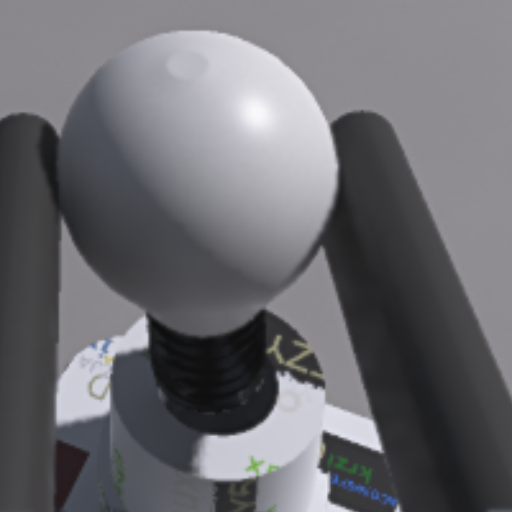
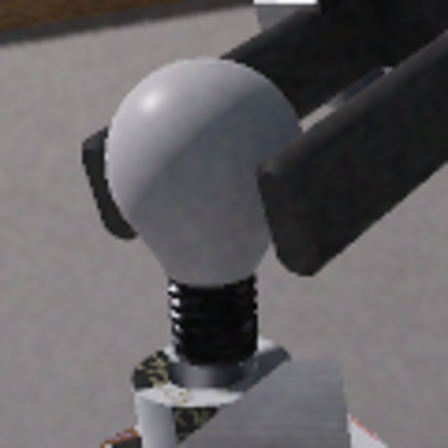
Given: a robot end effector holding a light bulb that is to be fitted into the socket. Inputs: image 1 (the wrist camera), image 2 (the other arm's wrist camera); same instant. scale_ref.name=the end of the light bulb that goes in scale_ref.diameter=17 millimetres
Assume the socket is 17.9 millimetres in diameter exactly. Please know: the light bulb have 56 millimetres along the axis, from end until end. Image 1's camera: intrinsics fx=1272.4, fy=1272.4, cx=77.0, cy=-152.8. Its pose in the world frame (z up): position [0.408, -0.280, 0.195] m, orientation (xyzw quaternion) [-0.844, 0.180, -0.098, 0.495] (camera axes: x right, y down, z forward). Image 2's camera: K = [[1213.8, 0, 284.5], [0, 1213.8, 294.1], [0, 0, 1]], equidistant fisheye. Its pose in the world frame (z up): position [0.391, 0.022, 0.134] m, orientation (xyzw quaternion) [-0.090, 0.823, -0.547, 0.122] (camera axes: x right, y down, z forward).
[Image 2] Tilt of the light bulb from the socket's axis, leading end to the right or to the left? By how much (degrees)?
left, 4 deg
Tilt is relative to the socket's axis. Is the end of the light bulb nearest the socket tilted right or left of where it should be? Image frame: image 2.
left
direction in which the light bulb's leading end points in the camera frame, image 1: [0.10, 0.86, 0.51]
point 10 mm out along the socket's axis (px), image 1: [220, 334]
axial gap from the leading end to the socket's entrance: 4.3 mm
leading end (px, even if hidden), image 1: [208, 364]
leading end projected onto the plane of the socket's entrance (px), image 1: [207, 384]
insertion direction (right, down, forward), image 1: [0.01, 0.87, 0.49]
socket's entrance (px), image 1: [217, 381]
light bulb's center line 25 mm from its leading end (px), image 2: [209, 227]
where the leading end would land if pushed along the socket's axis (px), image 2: [218, 369]
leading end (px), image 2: [215, 349]
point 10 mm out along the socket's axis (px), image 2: [204, 321]
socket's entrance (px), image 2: [211, 368]
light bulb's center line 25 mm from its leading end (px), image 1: [200, 243]
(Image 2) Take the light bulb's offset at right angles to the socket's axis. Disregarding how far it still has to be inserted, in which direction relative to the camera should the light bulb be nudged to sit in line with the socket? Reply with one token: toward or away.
away
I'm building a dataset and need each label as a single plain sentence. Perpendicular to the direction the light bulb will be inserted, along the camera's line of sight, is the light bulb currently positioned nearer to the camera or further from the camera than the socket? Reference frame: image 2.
It is positioned nearer to the camera.
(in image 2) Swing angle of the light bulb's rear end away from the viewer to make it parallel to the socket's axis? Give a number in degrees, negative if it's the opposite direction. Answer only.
3
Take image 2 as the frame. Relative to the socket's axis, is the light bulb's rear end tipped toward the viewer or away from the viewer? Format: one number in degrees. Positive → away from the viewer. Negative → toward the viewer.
-3
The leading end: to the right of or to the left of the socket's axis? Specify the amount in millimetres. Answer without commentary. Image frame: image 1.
left, 1.4 mm
